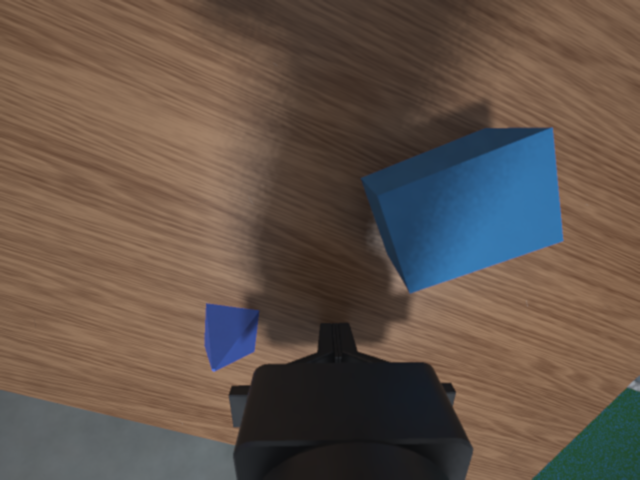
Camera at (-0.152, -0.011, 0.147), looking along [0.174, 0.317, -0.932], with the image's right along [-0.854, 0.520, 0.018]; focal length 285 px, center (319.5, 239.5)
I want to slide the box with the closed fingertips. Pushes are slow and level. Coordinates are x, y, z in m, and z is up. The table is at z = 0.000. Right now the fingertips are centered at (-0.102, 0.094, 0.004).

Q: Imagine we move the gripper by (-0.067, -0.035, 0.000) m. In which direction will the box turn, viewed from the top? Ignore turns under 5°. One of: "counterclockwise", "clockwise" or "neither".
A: neither
